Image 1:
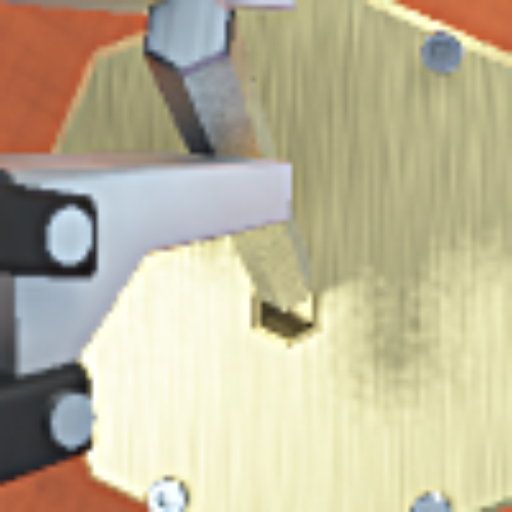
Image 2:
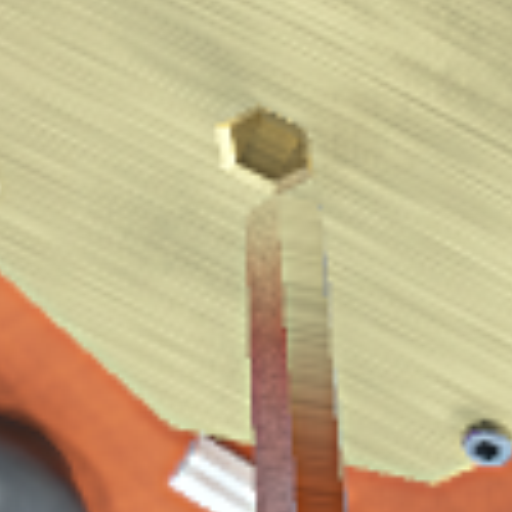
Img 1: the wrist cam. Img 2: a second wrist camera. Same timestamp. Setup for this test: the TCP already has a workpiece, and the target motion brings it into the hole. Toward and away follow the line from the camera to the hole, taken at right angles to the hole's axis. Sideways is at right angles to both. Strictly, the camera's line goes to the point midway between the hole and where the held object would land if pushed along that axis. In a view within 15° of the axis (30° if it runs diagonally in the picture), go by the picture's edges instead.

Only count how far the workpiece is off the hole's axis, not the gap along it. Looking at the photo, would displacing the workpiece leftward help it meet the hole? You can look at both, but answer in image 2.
Yes
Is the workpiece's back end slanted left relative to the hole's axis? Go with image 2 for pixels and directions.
no
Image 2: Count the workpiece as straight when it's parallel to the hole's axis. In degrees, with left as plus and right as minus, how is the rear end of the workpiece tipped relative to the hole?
-22°
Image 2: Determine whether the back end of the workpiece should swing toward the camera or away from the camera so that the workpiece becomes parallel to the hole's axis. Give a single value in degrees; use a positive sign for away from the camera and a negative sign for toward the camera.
-1
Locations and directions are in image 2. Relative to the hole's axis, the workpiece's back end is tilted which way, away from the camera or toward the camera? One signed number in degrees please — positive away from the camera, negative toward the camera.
1
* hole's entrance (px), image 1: [285, 312]
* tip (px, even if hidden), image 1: [285, 283]
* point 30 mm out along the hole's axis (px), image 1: [251, 343]
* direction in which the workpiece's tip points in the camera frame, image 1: [-0.07, 0.43, 0.90]
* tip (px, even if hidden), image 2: [284, 219]
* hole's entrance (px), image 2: [265, 152]
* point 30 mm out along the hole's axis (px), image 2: [166, 322]
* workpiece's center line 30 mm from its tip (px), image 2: [299, 455]
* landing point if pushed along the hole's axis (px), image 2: [304, 181]
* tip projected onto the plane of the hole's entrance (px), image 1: [292, 278]
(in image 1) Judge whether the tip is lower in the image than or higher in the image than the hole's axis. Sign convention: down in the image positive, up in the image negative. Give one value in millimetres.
-5
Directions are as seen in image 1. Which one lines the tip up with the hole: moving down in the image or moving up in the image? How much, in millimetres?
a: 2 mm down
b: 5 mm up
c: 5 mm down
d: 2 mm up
c
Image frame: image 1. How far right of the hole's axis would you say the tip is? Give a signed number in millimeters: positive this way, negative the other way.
1
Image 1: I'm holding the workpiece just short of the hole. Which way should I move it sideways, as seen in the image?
Left.
